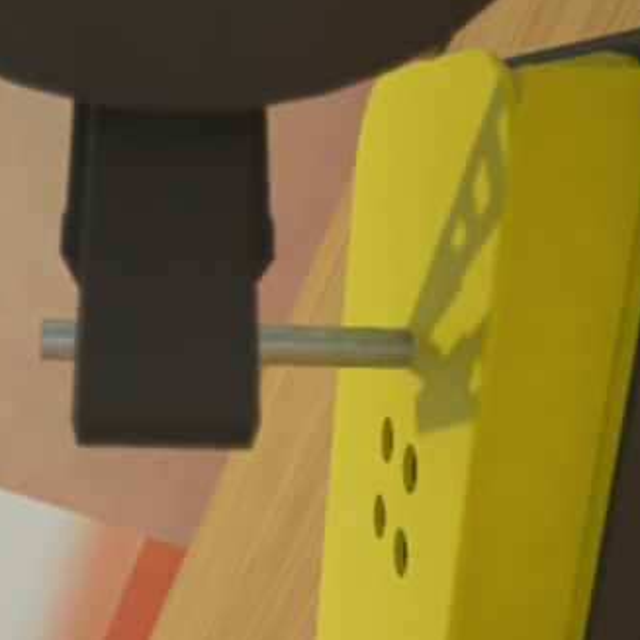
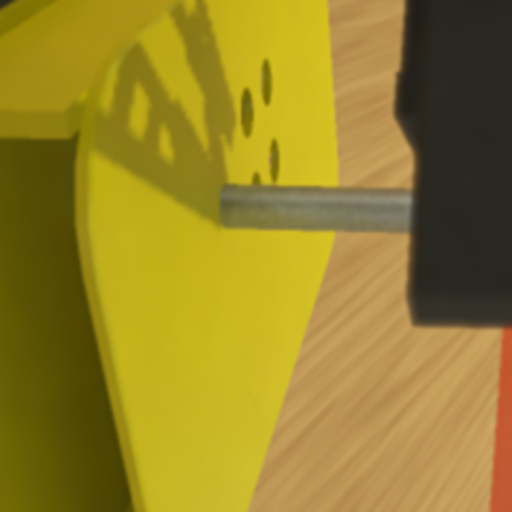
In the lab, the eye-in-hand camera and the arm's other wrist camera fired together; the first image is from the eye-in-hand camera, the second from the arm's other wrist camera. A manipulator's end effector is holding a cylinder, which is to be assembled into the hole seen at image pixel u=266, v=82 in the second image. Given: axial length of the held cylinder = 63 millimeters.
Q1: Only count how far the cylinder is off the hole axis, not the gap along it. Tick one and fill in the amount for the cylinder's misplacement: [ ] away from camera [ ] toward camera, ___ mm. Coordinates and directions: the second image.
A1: Toward camera, 28.9 mm

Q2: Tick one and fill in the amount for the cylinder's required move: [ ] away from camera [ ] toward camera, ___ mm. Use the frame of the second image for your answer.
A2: Away from camera, 28.9 mm

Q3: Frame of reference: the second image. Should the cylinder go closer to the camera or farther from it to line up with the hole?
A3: Farther

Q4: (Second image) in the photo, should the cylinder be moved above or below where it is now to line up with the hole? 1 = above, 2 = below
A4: 1
